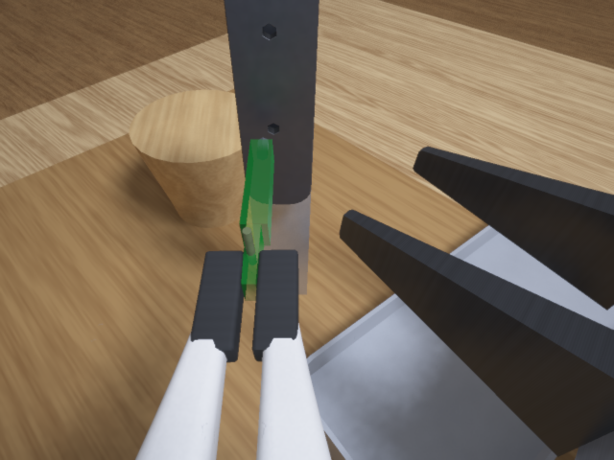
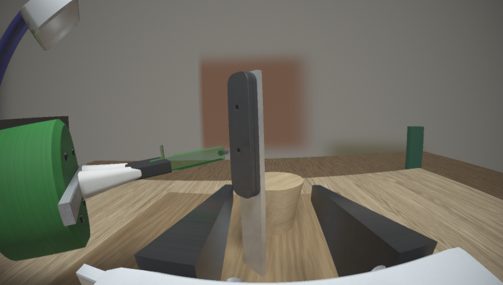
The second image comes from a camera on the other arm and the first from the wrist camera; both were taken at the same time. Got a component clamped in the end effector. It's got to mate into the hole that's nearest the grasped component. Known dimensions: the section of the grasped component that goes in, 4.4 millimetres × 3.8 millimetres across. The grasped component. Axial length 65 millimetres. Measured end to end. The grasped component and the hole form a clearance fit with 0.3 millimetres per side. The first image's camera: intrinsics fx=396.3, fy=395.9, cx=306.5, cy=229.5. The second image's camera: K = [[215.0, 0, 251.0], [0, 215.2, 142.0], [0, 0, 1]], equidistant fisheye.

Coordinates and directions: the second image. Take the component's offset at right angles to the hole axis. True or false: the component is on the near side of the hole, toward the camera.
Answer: False

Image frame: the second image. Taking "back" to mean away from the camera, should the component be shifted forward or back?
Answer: forward

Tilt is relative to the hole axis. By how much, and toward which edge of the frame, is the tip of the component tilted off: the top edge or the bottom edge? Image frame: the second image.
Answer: 2.6° toward the top edge

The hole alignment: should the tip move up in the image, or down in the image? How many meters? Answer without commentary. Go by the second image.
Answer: Down, 0.001 m

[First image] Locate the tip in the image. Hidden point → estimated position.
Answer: [263, 141]

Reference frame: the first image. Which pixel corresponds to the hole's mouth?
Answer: [273, 128]

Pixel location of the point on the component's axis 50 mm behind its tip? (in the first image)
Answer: [254, 248]

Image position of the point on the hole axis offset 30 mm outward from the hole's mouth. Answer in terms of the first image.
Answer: [269, 179]

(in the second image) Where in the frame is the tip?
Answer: [227, 151]

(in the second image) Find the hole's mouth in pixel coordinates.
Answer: [238, 150]

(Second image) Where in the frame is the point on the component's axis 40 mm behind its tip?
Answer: [182, 160]

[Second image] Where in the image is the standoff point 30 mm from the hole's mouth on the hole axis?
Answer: [207, 155]

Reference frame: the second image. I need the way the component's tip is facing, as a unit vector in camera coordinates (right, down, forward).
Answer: [0.76, -0.15, 0.63]

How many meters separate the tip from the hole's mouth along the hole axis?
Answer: 0.009 m

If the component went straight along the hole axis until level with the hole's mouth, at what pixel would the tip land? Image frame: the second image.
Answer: [236, 150]

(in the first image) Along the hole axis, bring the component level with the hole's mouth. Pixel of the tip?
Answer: [264, 128]

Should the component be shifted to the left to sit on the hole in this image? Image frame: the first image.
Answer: No
